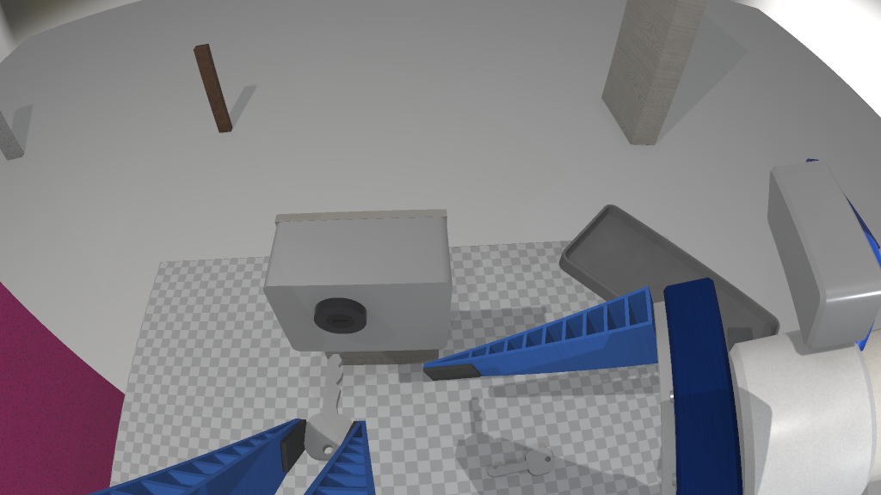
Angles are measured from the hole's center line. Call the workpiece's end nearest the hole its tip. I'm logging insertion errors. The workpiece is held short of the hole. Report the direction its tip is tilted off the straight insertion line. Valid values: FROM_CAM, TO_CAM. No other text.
FROM_CAM

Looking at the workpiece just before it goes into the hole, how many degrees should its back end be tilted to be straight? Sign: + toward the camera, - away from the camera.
-3°

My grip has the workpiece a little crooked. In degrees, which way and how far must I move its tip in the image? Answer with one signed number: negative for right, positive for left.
2°
